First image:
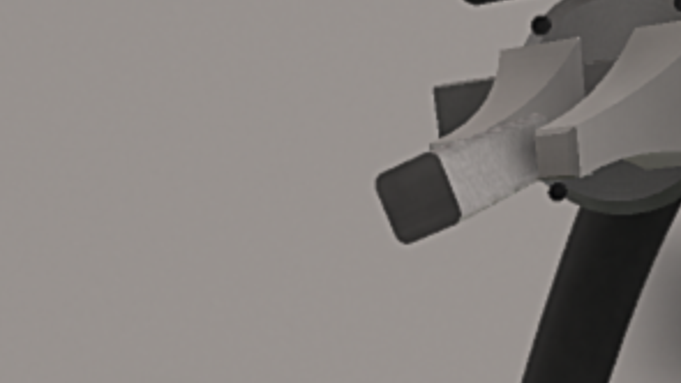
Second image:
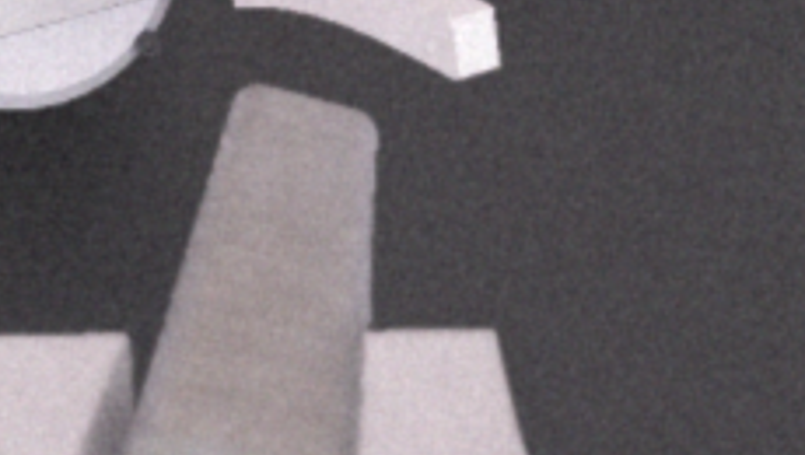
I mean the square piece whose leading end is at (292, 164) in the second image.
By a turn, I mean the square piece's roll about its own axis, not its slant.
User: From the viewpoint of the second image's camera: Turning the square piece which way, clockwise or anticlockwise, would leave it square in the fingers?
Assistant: Anticlockwise
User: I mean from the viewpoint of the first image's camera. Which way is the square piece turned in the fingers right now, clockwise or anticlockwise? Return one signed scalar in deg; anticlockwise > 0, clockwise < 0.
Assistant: 16
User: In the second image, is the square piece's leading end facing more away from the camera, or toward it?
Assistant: Away
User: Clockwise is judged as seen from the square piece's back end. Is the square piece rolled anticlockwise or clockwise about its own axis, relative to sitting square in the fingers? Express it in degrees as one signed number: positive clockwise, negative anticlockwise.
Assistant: 16
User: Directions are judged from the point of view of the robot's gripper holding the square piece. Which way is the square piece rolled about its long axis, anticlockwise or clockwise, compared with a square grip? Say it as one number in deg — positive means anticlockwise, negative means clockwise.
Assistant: -16
